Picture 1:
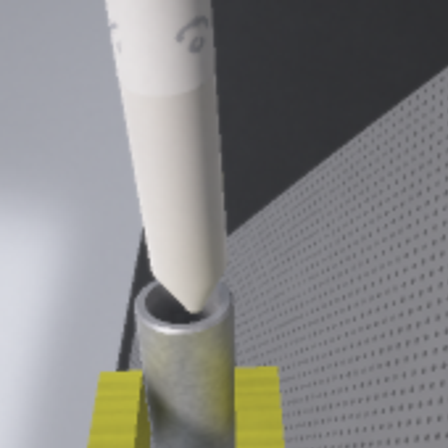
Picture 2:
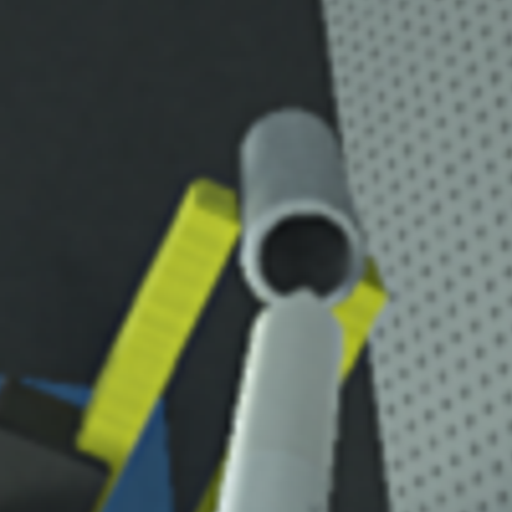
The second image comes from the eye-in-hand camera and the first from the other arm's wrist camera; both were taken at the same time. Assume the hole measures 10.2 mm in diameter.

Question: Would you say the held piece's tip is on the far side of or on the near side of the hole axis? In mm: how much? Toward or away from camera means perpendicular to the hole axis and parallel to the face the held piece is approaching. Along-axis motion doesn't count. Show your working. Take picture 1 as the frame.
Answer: Picture 1: tip at (194, 305), hole at (183, 299)
Picture 2: tip at (304, 298), hole at (305, 257)
Let g be the gap along the axis, d the offset away from picture 1's camera, and s the offset to the right in picture 1
s ≈ 1.4 mm
In picture 1 it looks -0.9 mm out along the axis: 0.8 g + 0.6 d - 0.01 s = -0.9
In picture 2 it looks 4.3 mm out along the axis: 0.29 g - 0.83 d + 0.48 s = 4.3
Solving: g = 1.7 mm, d = -3.8 mm
Final answer: 3.8 mm to the near side

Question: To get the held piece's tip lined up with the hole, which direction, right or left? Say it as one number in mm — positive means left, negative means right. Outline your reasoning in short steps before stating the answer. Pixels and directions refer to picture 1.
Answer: Tip at (194, 305), hole at (183, 299)
Gap along the axis ≈ 1.8 mm
Pushed straight in, it lands at (195, 316)
Its miss has a component of 10.7 px right
Scale that way ≈ 7.78 px/mm
Offset = 10.7 / 7.78 = 1.4 mm
Final answer: +1.4

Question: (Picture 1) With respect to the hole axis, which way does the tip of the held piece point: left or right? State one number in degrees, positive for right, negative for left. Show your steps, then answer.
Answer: Tip at (194, 305)
30 mm back along its center line: (171, 110)
If it were straight, that would be at (179, 79)
The difference has a component of 10.0 px left
At about 9.9 px/mm, that's 10.0 / 9.9 = 1.0 mm
Its rear end leans asin(1.0 / 30) = 2° that way, so its tip points right
Final answer: +2

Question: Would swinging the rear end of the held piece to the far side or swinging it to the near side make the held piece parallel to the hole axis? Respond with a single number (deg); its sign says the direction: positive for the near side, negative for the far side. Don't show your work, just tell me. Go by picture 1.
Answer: -12
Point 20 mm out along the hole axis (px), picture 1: (172, 163)
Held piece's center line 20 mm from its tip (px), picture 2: (289, 400)
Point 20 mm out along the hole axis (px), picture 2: (314, 318)
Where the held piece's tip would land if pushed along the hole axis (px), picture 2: (304, 293)
